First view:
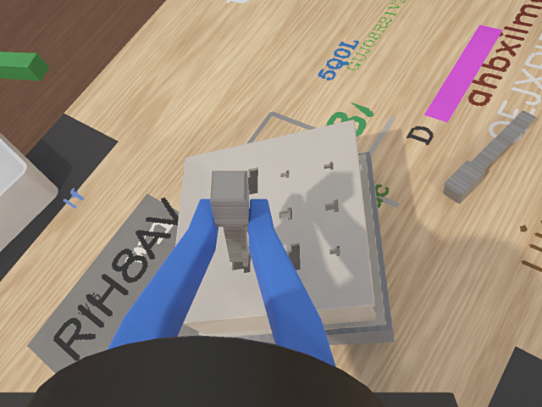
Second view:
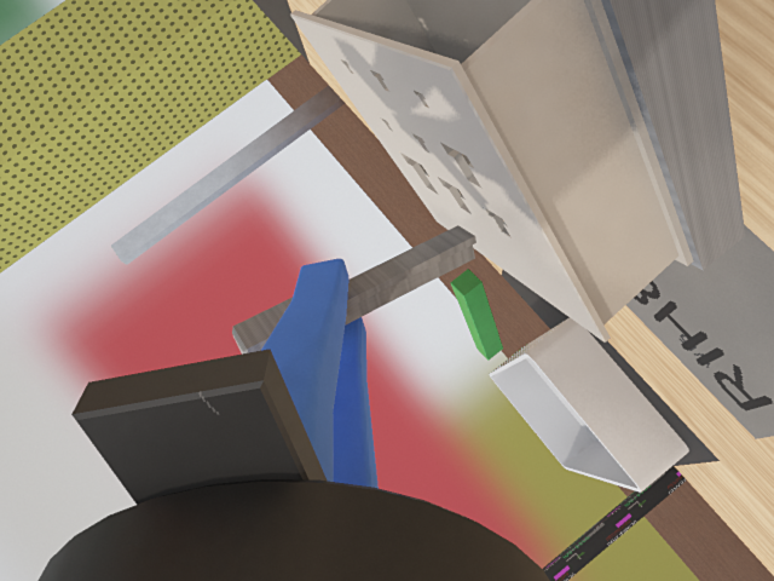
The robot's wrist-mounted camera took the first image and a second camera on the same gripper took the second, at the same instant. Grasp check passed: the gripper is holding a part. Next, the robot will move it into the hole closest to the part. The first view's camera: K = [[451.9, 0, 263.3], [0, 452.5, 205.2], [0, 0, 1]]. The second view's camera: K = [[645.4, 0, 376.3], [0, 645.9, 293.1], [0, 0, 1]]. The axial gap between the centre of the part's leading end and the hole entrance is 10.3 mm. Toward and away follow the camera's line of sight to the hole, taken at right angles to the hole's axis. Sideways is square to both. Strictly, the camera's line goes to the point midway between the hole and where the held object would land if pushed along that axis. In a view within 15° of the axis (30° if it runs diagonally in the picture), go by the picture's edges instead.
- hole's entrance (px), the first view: (241, 263)
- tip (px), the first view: (239, 258)
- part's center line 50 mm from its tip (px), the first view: (232, 206)
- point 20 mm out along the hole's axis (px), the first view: (222, 247)
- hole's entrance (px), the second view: (499, 224)
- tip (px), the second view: (468, 243)
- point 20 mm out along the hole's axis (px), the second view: (445, 273)
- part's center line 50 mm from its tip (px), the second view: (301, 328)
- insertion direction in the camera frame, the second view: [0.74, -0.68, 0.02]
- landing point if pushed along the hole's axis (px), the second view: (497, 217)
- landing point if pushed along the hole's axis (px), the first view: (248, 266)
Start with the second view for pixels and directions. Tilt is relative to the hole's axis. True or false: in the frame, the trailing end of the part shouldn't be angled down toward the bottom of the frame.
False
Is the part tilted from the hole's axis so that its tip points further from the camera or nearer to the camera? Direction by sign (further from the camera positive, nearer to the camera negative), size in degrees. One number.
15
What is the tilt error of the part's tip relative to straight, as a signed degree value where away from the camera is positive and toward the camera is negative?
+15°
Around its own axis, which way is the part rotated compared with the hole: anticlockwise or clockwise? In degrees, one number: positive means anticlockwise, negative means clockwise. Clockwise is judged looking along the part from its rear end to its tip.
0
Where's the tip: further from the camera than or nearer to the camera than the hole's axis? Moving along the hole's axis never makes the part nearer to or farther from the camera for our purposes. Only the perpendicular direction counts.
nearer
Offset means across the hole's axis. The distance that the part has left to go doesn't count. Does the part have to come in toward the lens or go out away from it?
out
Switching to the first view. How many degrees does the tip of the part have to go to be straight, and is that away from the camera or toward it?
17°, toward the camera
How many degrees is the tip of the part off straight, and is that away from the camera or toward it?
17°, away from the camera
